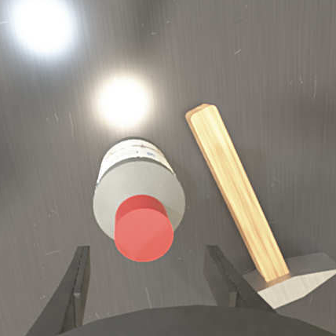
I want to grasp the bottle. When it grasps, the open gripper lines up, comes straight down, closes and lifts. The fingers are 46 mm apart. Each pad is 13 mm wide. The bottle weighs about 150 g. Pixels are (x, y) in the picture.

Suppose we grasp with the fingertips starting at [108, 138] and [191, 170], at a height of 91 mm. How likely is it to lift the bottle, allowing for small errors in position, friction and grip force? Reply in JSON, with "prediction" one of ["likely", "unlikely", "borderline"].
{"prediction": "unlikely"}
